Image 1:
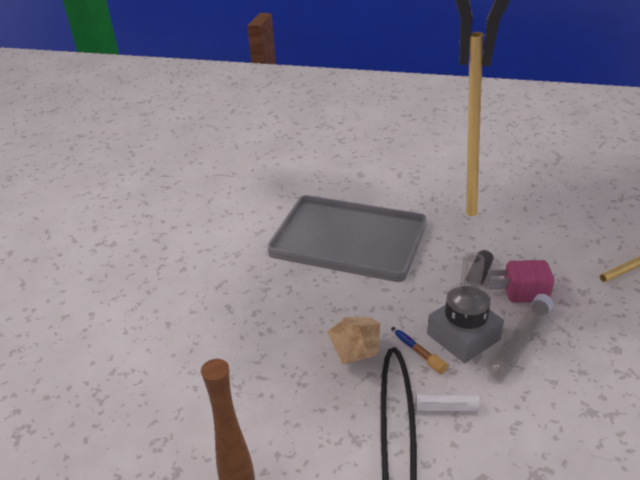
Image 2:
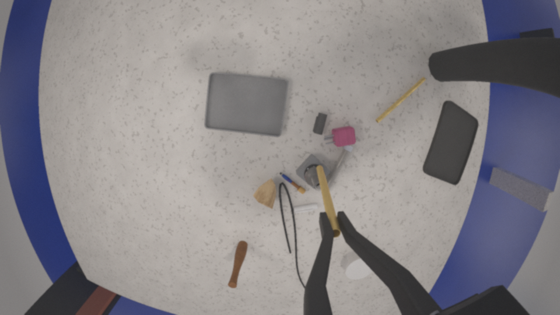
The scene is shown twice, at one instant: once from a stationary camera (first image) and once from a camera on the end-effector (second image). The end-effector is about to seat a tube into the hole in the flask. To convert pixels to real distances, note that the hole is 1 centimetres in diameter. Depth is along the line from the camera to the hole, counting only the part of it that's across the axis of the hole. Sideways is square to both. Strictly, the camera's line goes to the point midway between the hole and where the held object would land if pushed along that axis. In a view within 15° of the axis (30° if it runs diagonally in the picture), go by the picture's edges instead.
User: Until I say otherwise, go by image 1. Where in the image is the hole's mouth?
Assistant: x=473, y=258
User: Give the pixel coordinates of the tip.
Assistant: x=471, y=213
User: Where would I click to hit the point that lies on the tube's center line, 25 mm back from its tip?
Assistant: x=472, y=187
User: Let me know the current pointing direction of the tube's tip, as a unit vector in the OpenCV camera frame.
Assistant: [0.12, 0.77, 0.62]
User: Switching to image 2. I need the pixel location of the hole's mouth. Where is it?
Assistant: x=319, y=186
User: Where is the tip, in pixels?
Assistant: x=319, y=168
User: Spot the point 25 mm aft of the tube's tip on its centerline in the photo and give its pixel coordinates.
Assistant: x=321, y=175
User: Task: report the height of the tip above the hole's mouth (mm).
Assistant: 19.0
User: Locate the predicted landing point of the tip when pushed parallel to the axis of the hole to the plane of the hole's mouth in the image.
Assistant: x=317, y=164
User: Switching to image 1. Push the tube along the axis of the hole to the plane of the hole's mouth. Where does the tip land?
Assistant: x=469, y=232
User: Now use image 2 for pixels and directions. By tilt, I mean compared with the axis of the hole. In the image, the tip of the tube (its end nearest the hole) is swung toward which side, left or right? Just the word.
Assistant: right
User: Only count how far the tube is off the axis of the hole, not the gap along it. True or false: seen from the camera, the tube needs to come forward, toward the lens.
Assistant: False
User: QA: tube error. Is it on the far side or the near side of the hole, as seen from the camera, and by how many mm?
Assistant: Near side, 32.7 mm
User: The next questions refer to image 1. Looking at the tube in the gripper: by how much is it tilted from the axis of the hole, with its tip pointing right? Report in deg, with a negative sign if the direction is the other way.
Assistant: 4
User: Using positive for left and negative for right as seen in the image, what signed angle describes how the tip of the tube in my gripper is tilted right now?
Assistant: -4°
